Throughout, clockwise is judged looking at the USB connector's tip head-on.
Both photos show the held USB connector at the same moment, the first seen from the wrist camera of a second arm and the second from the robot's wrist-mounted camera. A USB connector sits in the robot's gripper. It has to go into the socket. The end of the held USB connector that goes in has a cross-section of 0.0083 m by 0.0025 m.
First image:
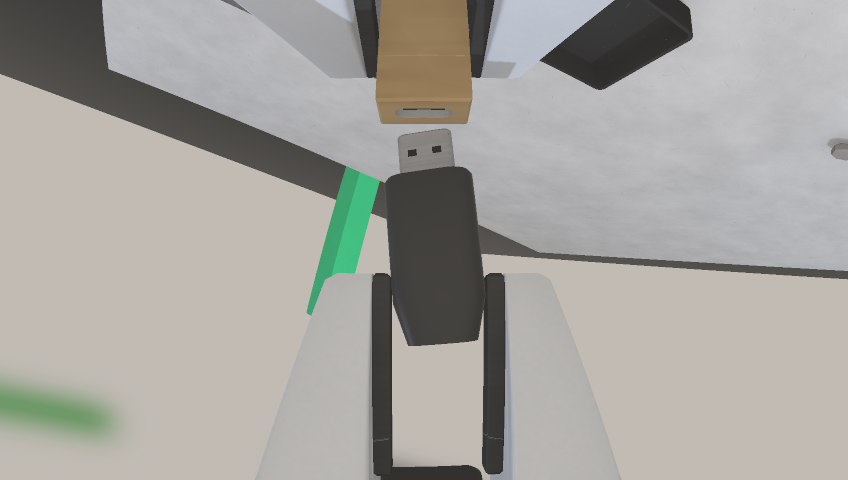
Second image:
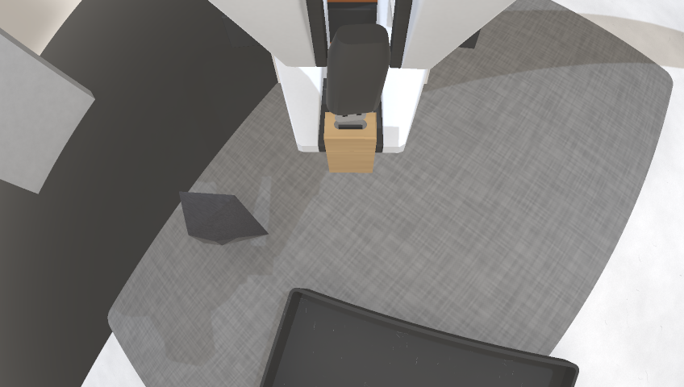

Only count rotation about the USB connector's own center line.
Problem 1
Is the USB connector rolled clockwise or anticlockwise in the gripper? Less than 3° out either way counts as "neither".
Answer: Clockwise
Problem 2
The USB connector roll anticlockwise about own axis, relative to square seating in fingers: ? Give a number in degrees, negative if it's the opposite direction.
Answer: -11
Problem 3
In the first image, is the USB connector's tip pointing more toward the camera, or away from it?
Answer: Away
